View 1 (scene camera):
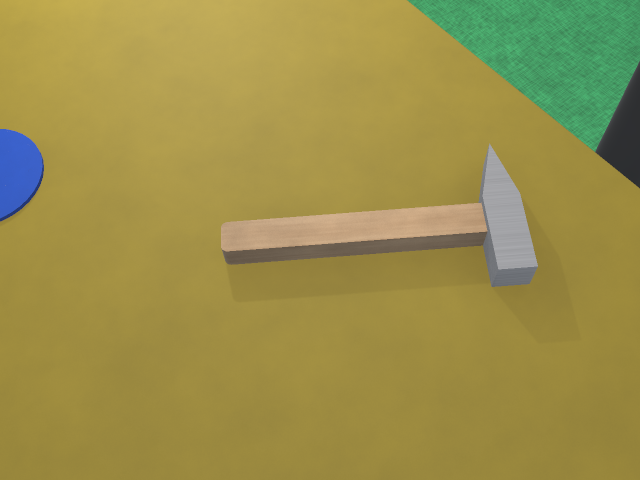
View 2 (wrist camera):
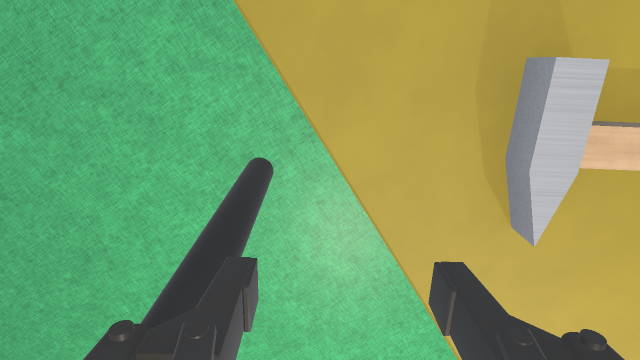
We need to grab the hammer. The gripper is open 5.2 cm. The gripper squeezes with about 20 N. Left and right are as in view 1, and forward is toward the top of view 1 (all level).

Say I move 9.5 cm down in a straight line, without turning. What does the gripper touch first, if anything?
Nothing
